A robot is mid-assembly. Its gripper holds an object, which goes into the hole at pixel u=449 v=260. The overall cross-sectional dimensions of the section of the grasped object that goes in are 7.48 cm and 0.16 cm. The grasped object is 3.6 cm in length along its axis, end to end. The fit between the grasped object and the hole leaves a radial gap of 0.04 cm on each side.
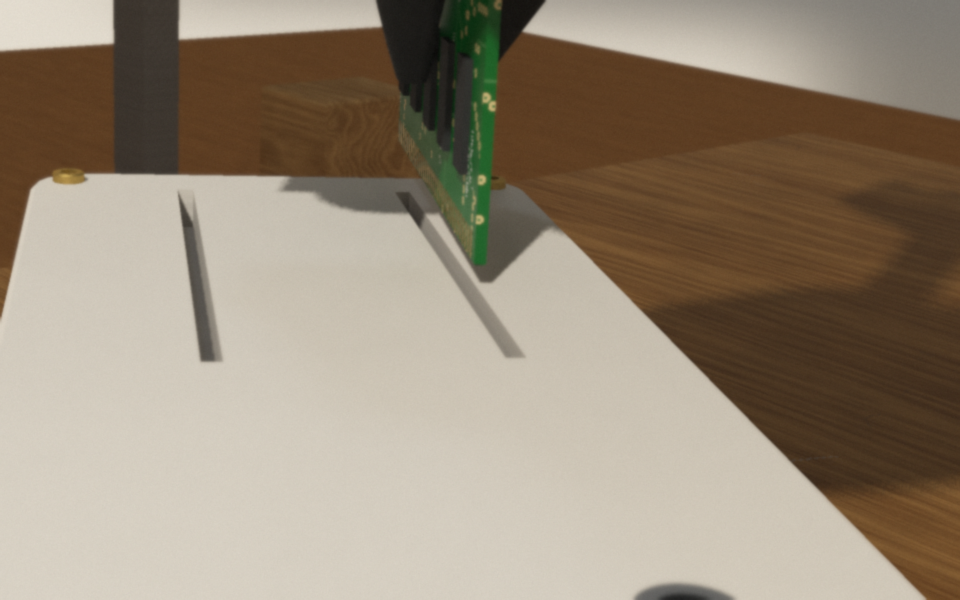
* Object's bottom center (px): (435, 194)
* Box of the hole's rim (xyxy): [395, 193, 524, 355]
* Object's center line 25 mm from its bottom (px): (443, 26)
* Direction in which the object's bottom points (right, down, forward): [-0.05, 0.95, 0.31]
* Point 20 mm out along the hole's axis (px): (458, 115)
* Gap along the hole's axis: 3.1 mm
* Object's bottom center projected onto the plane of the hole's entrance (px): (434, 214)
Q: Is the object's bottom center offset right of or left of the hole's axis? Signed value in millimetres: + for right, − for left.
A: -2.6
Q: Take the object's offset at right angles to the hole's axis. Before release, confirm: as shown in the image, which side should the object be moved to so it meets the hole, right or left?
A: Right
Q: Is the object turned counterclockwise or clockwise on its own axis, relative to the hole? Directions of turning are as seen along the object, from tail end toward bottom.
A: Clockwise
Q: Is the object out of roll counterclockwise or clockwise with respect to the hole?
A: Clockwise
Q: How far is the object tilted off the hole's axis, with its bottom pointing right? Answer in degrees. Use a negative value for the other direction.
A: 1
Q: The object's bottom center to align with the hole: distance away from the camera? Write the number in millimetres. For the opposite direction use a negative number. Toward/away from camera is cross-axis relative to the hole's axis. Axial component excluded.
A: -24.4
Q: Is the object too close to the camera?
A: No.
